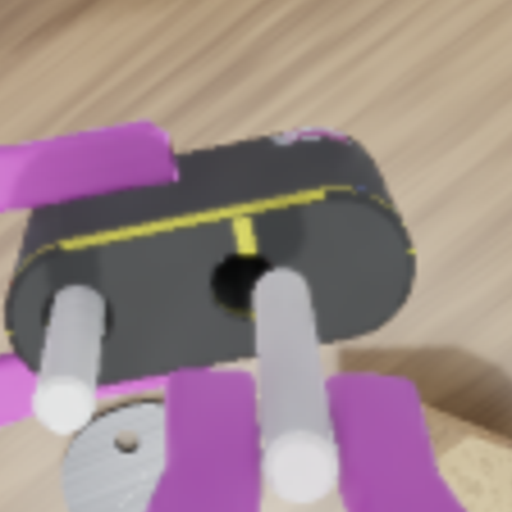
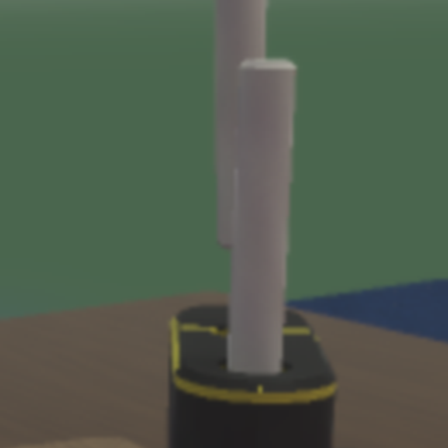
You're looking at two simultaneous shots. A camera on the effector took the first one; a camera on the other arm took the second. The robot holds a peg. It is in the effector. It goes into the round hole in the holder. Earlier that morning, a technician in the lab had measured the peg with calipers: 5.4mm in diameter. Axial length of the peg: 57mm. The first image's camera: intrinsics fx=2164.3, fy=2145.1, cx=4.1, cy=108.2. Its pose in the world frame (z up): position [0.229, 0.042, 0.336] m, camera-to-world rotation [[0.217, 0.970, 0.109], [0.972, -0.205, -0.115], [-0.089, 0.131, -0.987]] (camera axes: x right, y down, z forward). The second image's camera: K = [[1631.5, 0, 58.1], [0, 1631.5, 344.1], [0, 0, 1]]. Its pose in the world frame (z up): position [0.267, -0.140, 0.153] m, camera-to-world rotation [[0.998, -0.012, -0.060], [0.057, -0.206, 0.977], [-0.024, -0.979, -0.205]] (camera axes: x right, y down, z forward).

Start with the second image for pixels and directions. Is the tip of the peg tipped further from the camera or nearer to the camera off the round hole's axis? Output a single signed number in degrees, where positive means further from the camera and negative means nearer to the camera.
1

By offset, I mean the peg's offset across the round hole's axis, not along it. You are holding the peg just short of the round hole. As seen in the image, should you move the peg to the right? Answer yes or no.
Yes

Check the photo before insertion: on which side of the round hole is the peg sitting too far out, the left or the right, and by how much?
The left, 1 mm

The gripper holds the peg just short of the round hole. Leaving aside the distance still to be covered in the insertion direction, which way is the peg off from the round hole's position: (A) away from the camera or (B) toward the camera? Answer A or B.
A

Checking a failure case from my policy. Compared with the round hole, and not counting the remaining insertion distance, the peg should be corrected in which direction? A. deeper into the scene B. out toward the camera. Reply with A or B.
B

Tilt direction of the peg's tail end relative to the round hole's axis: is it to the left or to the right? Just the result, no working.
Left

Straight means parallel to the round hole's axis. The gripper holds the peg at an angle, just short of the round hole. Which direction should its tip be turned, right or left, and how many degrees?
Left, 2 degrees
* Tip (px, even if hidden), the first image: (281, 294)
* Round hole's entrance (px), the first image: (243, 285)
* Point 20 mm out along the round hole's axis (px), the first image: (250, 339)
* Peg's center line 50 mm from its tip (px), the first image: (297, 440)
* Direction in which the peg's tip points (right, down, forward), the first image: [0.10, -0.14, 0.99]
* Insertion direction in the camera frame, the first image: [0.08, -0.17, 0.98]
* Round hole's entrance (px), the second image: (244, 331)
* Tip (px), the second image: (240, 247)
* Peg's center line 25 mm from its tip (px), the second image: (241, 16)
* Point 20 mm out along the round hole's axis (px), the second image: (252, 148)
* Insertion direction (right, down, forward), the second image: [-0.02, 0.98, 0.20]
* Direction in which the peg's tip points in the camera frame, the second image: [0.02, 0.98, 0.22]
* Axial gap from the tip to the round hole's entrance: 9 mm
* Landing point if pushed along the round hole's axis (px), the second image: (237, 324)
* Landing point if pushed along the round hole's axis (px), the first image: (277, 272)

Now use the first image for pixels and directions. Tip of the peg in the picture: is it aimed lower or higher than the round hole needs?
lower

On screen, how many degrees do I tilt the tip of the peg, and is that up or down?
2°, up
